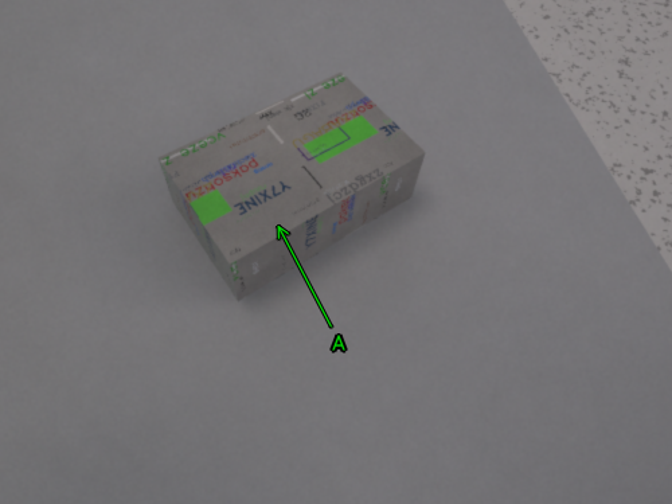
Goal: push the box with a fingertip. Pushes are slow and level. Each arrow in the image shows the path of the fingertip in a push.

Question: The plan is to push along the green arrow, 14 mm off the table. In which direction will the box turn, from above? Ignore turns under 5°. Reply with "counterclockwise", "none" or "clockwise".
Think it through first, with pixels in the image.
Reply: The push goes from (331, 326) to (278, 226).
In the image, it goes mostly up.
The center of mass is at (293, 178). Projected to the push's height, it's at (293, 184).
The push's line passes left of the center of mass.
Pushing up, left of the center of mass, turns it clockwise.
Answer: clockwise
